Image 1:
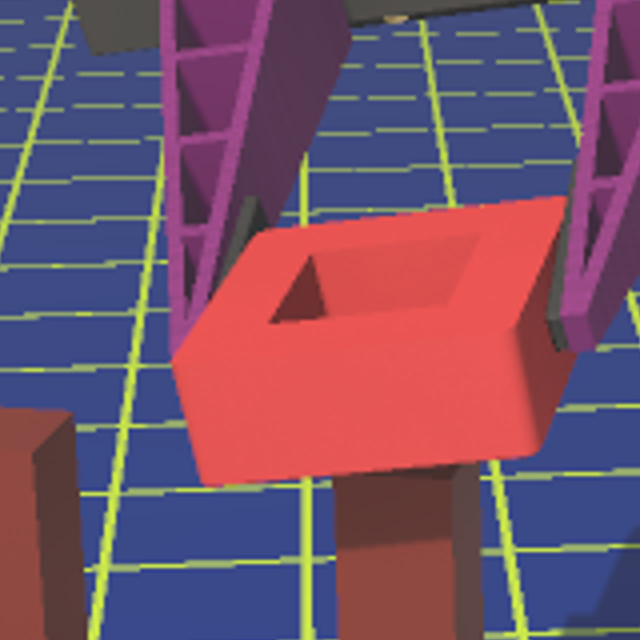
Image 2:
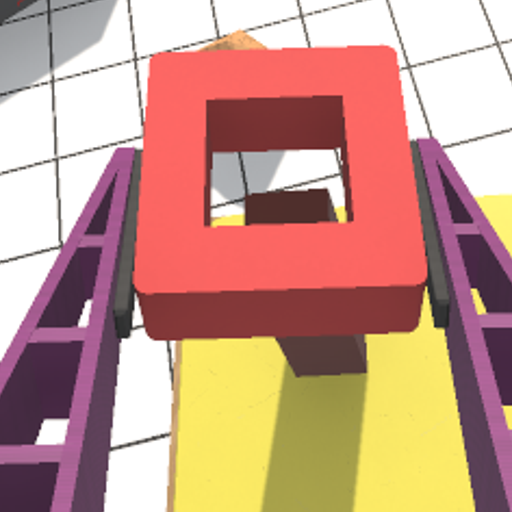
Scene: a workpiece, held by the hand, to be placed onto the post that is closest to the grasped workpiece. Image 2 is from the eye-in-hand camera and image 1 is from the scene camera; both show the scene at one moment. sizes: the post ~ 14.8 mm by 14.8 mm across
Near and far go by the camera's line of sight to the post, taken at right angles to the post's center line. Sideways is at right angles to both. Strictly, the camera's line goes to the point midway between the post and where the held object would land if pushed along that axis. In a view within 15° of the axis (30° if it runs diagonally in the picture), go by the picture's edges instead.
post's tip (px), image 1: (406, 454)
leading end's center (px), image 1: (404, 397)
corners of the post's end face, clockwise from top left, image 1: (364, 429), (479, 437), (450, 480), (332, 472)
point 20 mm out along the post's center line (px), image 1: (402, 300)
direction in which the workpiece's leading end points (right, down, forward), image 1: [0.19, 0.91, 0.36]
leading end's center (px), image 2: (278, 210)
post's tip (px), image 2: (286, 232)
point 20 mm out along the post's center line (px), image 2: (265, 182)
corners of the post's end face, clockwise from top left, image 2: (244, 194), (327, 187), (331, 273), (243, 279)
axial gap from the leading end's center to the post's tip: 8 mm
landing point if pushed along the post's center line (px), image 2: (286, 228)
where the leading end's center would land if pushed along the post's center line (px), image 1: (405, 456)

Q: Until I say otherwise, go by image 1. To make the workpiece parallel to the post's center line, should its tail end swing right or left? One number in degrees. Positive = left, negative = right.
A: -10.0

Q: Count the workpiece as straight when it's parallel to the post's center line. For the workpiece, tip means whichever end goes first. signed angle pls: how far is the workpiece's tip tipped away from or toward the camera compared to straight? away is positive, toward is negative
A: +3.2°

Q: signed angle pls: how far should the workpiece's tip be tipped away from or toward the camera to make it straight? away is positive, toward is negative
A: -3.2°

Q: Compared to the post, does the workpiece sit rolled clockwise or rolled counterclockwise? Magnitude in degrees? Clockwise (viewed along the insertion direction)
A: 1.8° counterclockwise

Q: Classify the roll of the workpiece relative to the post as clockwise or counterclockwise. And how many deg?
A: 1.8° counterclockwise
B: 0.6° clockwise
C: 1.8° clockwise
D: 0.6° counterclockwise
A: A

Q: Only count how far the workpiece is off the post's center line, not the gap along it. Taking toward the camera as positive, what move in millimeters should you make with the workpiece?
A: -1 mm

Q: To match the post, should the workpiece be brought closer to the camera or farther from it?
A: Farther

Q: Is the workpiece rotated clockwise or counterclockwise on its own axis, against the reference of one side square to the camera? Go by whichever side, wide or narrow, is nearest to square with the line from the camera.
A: clockwise
